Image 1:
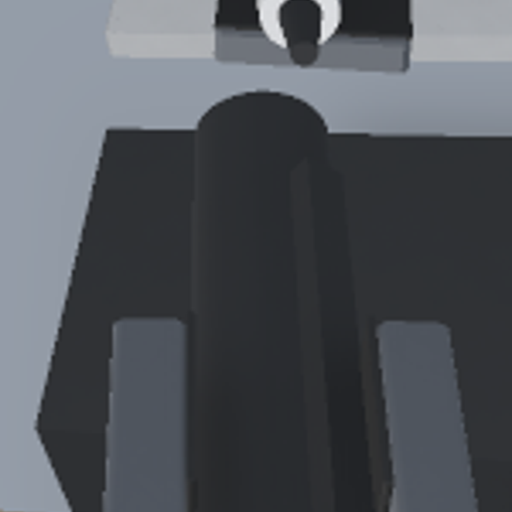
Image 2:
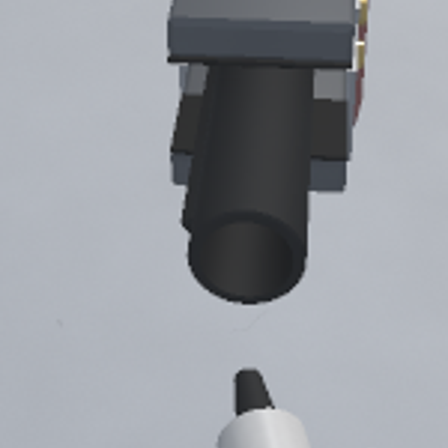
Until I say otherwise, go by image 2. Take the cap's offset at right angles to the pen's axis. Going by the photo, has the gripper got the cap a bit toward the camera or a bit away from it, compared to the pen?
A bit toward the camera, 4.4 mm.
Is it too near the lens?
Yes
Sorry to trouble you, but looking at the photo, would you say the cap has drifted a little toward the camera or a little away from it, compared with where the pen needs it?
toward
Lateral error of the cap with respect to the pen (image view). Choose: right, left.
Right
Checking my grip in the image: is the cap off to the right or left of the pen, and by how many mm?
Right, 2.6 mm
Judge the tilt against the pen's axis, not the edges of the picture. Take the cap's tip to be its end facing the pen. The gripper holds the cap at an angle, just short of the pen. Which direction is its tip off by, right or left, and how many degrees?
Left, 12 degrees
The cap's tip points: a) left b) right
a
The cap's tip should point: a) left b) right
b
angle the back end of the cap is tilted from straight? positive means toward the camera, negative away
-3°
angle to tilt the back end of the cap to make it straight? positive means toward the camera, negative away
+3°
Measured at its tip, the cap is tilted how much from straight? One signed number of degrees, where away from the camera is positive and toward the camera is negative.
-3°
